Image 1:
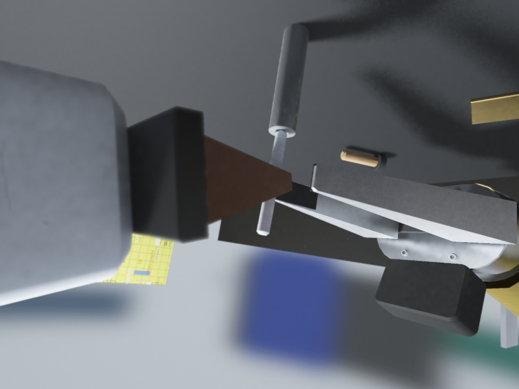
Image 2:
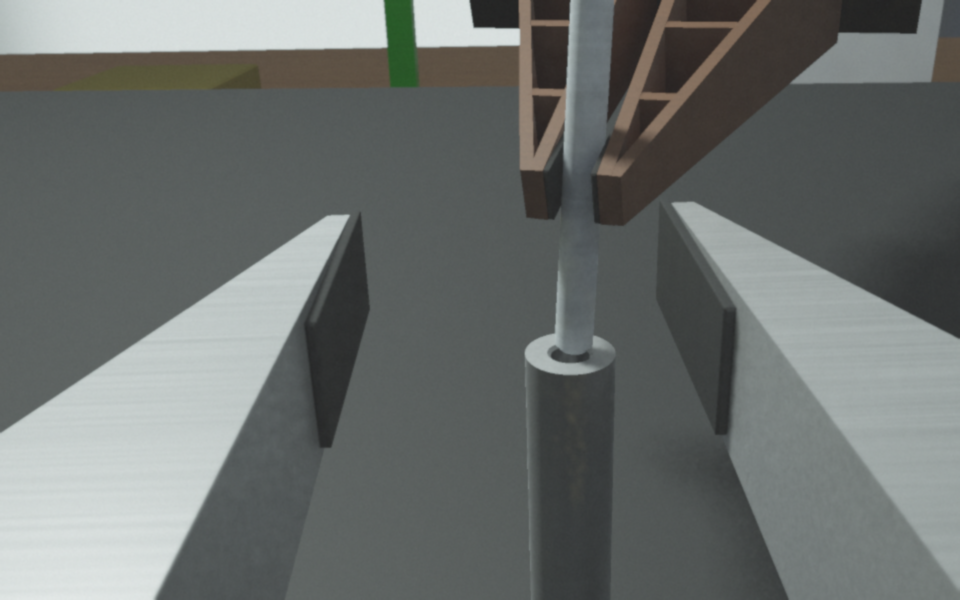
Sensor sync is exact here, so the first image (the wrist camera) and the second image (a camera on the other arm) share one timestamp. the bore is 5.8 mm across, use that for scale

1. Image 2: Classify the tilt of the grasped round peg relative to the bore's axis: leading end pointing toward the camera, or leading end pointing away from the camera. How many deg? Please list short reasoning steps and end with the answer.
If it were straight, the grasped round peg would be seen about 62° from end-on
It's seen about 67° from end-on
Its tail end leans 67 - 62 = 5° away from the camera, so its leading end points toward the camera
Answer: 5° toward

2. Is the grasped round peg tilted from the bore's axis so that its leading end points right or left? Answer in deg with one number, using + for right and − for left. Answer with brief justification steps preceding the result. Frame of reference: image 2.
Leading end at (573, 349)
30 mm back along its center line: (584, 149)
If it were straight, that would be at (573, 153)
The difference has a component of 11.0 px right
At about 7.36 px/mm, that's 11.0 / 7.36 = 1.5 mm
Its tail end leans asin(1.5 / 30) = 3° that way, so its leading end points left
Answer: -3

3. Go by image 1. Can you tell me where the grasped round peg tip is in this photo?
(281, 132)

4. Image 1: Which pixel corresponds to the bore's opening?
(281, 132)

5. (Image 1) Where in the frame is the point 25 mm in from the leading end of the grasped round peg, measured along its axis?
(272, 179)

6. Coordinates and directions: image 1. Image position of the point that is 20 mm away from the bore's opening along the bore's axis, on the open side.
(276, 170)

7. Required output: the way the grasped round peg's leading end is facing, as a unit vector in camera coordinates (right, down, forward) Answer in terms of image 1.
[0.19, -0.95, 0.26]

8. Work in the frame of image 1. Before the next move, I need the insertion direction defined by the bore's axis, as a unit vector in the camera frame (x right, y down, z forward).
[0.15, -0.97, 0.18]

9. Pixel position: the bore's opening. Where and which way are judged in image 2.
(570, 352)

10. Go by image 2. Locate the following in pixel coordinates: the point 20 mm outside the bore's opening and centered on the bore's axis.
(569, 225)

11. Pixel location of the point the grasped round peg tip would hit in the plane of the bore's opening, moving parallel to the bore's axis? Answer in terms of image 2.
(573, 351)

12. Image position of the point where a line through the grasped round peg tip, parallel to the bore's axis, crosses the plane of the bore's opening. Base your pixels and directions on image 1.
(281, 131)
